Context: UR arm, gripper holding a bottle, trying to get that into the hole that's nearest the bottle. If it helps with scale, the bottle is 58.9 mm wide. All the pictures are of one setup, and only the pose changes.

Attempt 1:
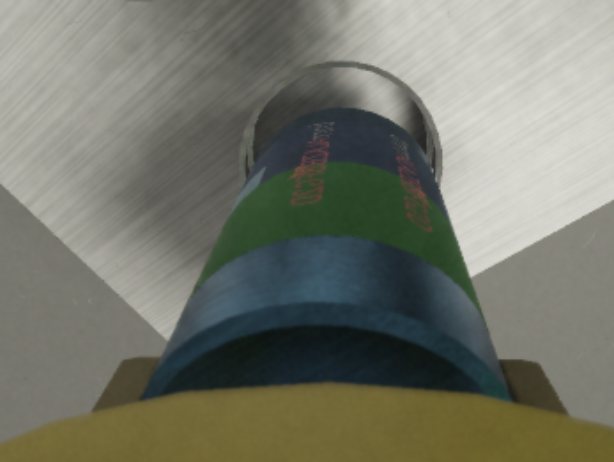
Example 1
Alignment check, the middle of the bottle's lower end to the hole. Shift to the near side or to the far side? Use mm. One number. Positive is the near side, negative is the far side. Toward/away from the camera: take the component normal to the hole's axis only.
0
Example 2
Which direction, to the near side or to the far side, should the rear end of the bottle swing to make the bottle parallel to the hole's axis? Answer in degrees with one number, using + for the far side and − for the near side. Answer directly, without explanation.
0
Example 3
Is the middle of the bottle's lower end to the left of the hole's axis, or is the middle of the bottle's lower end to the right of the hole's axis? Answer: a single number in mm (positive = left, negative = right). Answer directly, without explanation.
0

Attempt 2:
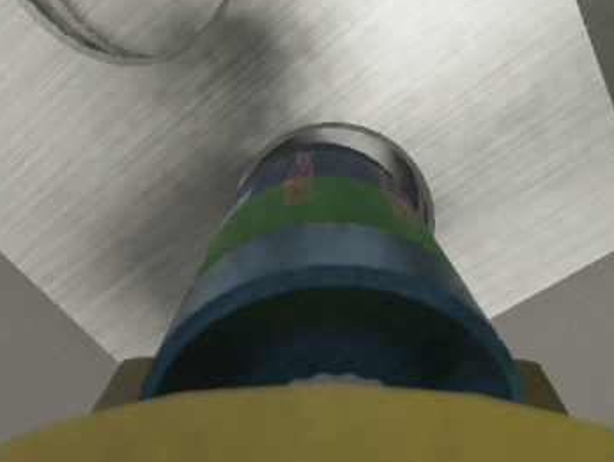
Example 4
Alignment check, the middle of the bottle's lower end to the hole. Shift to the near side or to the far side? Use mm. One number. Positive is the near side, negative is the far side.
-3
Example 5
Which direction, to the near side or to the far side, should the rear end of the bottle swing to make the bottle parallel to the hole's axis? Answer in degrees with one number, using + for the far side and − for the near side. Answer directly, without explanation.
+2
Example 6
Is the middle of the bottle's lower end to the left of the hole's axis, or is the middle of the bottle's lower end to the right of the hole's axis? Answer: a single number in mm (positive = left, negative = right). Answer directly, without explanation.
+4

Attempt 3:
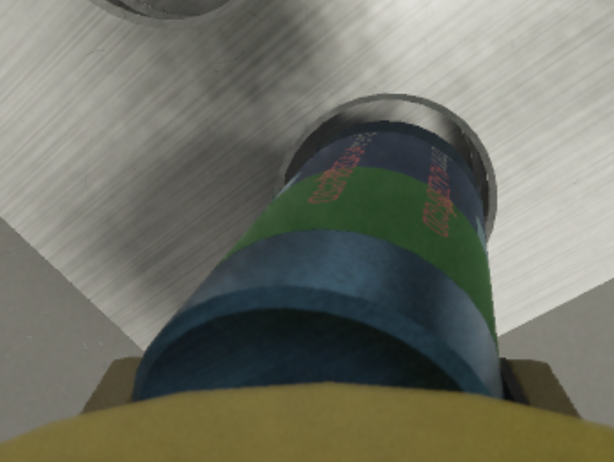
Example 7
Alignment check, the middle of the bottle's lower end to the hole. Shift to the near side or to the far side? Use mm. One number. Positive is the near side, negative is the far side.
-1
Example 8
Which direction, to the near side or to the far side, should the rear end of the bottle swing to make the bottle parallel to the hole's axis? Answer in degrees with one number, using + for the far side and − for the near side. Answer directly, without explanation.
+3
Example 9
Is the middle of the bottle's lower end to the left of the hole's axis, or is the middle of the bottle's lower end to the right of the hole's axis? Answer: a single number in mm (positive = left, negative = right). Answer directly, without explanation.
0

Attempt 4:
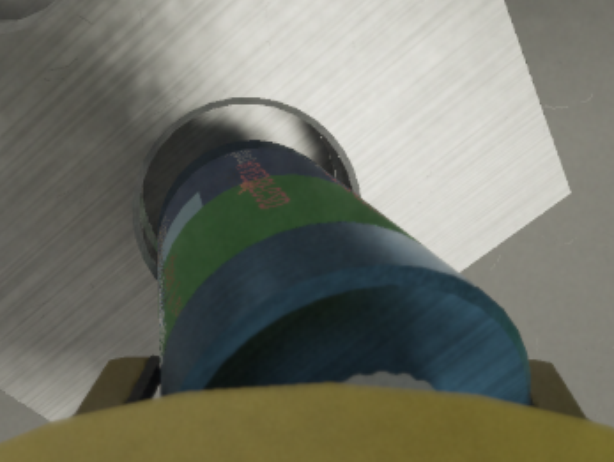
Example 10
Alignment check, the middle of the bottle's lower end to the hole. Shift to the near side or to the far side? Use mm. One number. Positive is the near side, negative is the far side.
+4
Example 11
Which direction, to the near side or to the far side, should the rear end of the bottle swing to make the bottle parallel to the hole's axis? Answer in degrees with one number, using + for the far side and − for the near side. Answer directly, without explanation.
+3

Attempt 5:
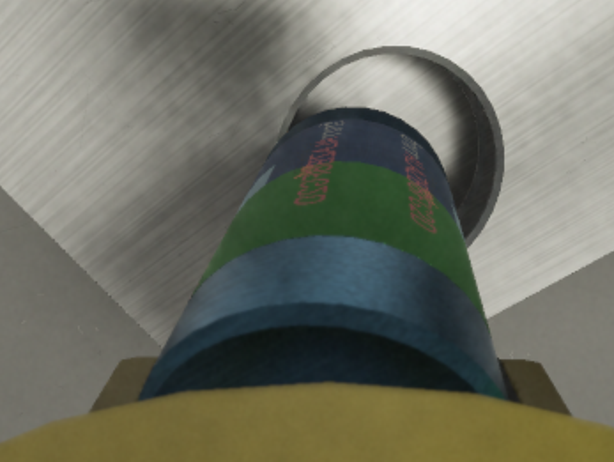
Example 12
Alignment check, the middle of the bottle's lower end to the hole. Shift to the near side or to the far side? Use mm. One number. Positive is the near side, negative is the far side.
+4
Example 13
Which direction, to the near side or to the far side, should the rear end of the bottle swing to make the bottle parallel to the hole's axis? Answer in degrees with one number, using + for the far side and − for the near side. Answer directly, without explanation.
-4
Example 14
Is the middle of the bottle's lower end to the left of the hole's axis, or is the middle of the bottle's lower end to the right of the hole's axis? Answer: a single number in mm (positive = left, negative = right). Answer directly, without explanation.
+12

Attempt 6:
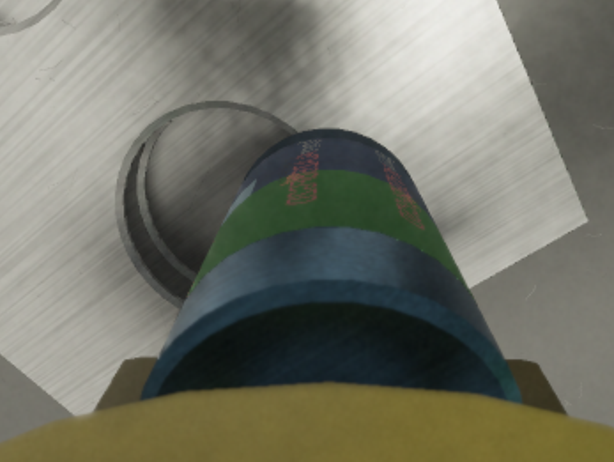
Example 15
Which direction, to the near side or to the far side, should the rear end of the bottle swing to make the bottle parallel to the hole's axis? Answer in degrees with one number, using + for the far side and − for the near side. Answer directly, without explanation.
0
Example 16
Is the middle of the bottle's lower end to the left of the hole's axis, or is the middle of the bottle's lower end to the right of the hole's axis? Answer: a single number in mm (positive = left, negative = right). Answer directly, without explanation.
-30
